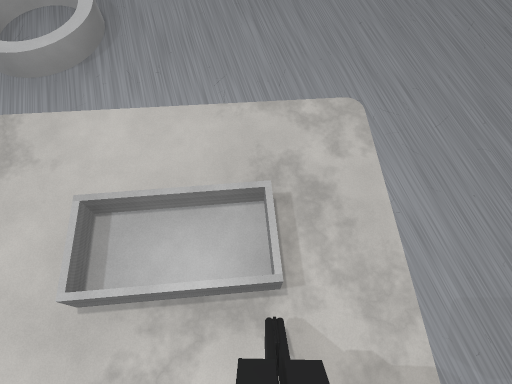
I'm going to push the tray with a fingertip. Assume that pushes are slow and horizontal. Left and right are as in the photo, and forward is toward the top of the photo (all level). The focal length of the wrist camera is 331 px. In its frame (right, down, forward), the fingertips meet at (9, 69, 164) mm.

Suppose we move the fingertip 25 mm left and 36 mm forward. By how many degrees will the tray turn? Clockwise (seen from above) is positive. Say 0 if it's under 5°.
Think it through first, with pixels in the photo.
The push goes from (274, 331) to (227, 260).
In the photo, it goes mostly up.
The center of mass is at (177, 243). Projected to the push's height, it's at (175, 239).
The push's line passes right of the center of mass.
Pushing up, right of the center of mass, turns it counterclockwise.
Answer: -15
